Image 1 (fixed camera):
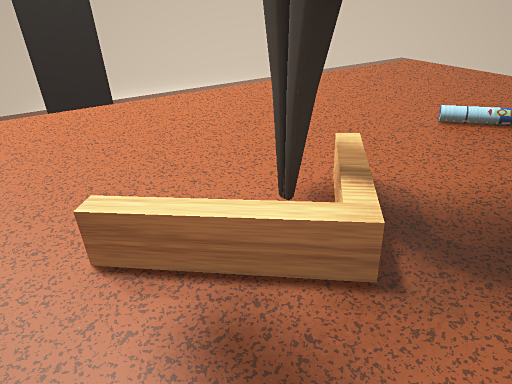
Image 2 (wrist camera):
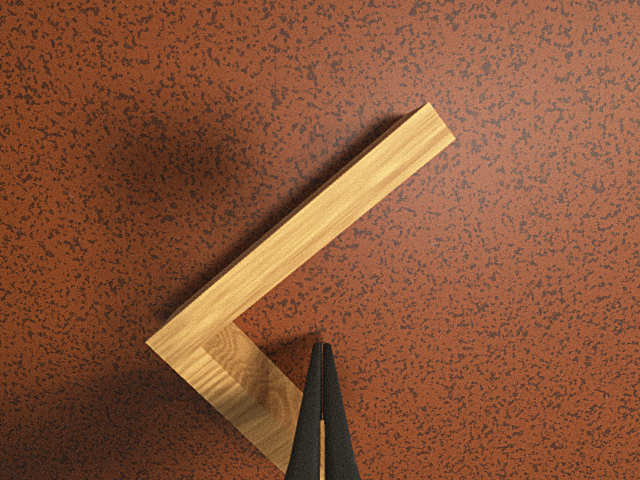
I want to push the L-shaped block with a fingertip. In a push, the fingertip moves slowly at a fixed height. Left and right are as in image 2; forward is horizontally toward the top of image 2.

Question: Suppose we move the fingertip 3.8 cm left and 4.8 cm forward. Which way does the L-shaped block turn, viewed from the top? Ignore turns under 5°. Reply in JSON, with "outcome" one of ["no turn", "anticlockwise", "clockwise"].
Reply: {"outcome": "no turn"}

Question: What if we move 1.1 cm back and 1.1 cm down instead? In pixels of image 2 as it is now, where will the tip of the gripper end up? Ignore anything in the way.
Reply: (322, 354)
